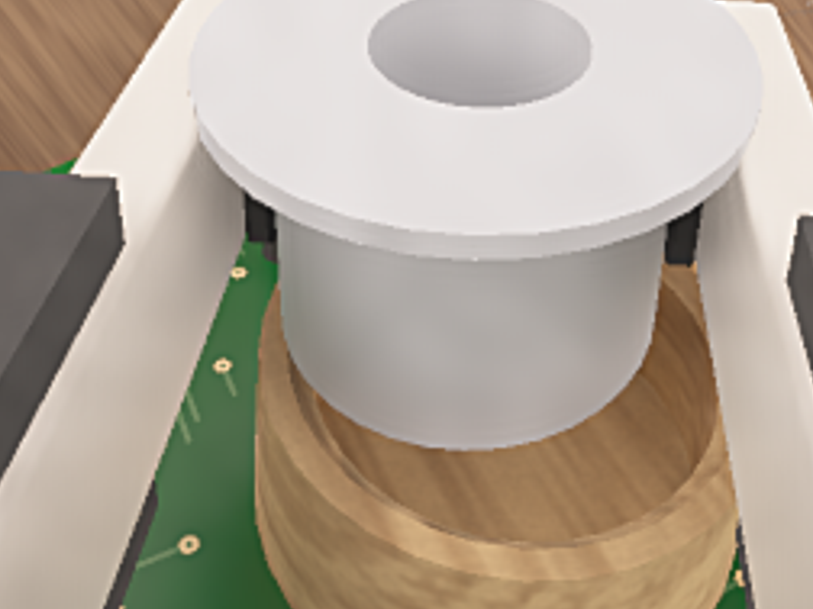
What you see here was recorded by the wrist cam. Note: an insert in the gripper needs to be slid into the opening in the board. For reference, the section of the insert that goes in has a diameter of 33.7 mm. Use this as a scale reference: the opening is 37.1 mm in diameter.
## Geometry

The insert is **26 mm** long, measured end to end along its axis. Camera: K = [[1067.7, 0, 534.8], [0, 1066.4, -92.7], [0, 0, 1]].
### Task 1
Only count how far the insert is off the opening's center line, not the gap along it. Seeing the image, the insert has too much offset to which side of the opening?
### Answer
The left
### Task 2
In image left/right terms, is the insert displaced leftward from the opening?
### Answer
Yes
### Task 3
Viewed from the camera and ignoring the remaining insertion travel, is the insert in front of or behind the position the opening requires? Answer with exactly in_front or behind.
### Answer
behind
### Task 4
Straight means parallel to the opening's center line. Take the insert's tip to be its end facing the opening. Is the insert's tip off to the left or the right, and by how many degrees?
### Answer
The right, 4°
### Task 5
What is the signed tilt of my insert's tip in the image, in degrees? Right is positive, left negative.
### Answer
4°
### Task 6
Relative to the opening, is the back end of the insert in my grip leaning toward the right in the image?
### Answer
No
